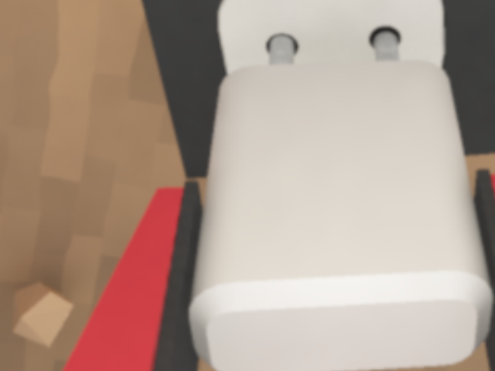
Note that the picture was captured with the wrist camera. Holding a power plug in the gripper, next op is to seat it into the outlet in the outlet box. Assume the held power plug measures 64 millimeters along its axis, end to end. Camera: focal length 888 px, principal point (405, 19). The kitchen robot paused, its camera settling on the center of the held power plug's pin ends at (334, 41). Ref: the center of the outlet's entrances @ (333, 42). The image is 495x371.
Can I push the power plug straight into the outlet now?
Not yet. Turn the power plug 3 deg counterclockwise, as seen from its tail end. Then slide it straight in.
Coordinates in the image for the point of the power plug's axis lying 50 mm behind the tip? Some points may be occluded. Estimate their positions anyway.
(341, 252)
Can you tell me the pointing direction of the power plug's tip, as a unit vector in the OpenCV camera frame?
[-0.09, -0.56, 0.82]
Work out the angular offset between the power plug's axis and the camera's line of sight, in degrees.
36 deg
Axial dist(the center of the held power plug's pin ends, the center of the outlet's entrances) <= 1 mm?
yes
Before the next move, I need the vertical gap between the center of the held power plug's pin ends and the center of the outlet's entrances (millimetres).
0.2 mm
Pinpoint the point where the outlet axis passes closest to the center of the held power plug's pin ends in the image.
(333, 43)
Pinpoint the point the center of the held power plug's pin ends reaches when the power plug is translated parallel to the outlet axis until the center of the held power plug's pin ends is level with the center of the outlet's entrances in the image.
(334, 41)
